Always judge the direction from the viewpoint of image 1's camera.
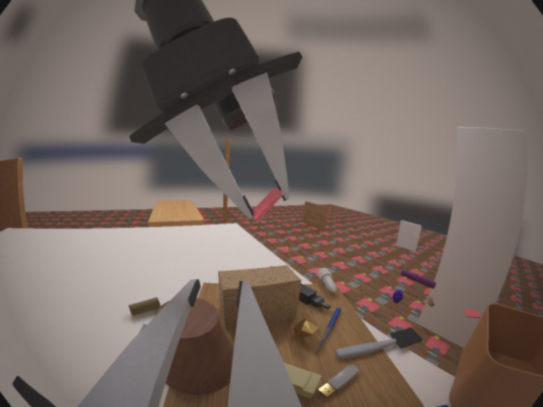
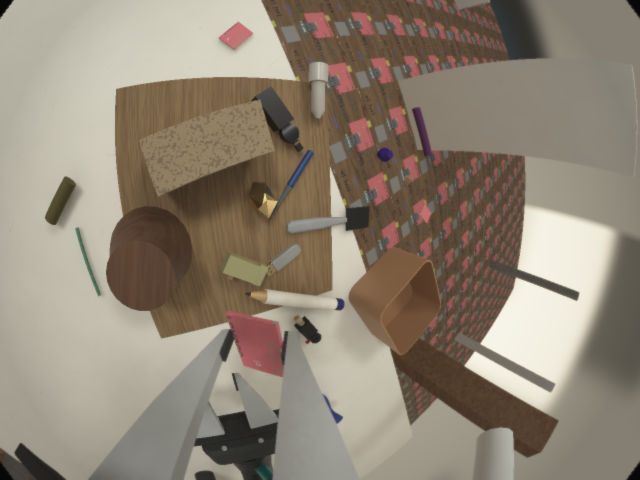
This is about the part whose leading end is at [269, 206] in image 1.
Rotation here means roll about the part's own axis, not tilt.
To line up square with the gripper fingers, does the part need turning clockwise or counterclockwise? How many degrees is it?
20° clockwise
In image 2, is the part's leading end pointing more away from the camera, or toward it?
Away
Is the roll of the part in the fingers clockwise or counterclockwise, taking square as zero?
Counterclockwise
